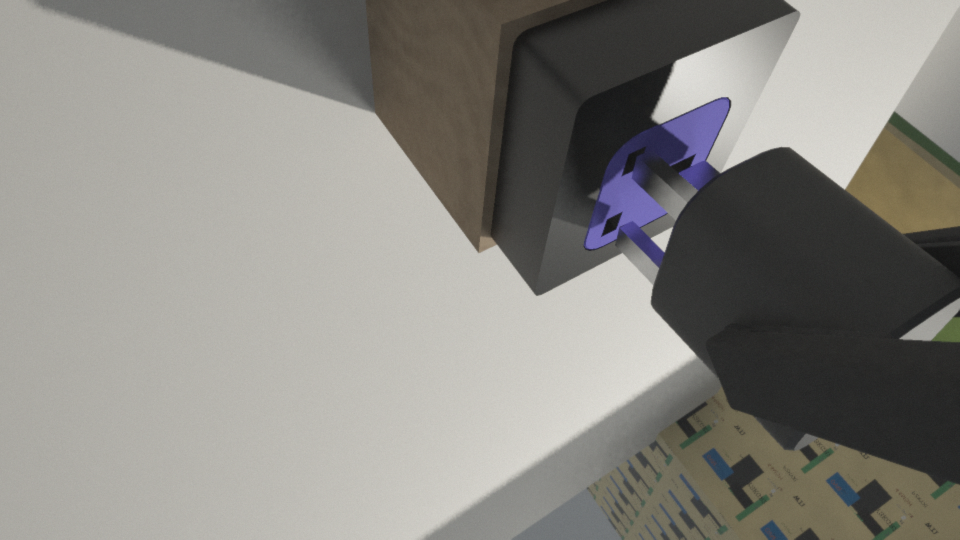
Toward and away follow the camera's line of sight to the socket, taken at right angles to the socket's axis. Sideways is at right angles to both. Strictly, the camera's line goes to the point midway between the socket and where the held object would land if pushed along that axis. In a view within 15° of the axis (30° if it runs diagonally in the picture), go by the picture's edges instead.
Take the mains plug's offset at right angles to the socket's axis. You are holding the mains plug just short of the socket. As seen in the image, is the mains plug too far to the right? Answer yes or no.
Yes
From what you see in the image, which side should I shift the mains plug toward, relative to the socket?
The left
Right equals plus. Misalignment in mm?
1 mm
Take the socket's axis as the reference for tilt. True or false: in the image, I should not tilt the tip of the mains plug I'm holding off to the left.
True
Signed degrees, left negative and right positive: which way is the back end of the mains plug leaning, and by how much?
+3°
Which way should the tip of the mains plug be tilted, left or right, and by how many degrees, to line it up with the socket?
Right, 3 degrees
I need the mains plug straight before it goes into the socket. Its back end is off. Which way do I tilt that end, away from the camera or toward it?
Away from the camera.
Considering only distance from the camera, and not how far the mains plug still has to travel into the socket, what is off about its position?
It is too close to the camera
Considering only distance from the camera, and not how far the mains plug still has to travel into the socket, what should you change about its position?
Move it farther from the camera
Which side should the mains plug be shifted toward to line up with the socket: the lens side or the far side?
the far side
